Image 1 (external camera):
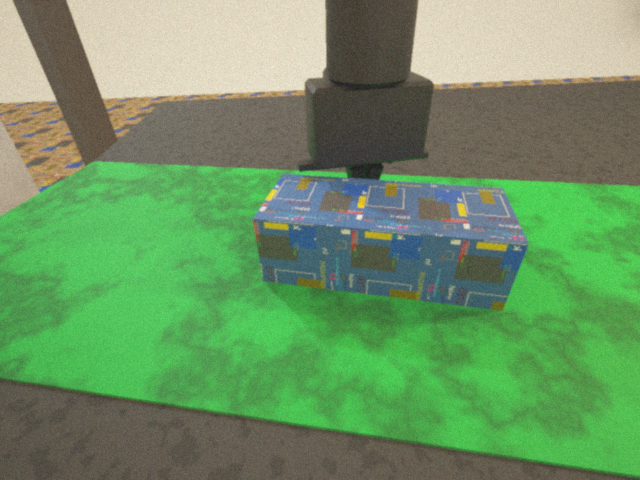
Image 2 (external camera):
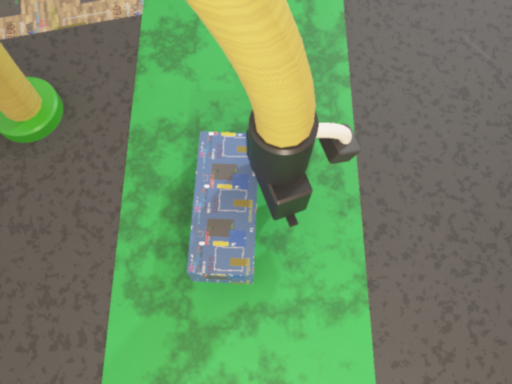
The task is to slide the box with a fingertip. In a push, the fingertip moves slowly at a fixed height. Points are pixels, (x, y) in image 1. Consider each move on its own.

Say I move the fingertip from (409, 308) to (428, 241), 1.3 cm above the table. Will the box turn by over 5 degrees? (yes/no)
yes

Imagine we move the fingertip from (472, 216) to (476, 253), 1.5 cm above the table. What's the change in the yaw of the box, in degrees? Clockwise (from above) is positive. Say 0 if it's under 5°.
21

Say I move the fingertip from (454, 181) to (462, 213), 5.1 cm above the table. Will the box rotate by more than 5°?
Yes.

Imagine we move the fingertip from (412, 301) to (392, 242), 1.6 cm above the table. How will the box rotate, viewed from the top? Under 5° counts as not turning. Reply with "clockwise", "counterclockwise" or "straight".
counterclockwise

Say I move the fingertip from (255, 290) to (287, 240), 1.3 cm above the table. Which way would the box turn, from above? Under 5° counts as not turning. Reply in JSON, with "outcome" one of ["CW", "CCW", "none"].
{"outcome": "CW"}

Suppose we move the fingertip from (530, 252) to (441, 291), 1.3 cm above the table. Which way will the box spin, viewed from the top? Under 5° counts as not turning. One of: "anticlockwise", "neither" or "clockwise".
clockwise
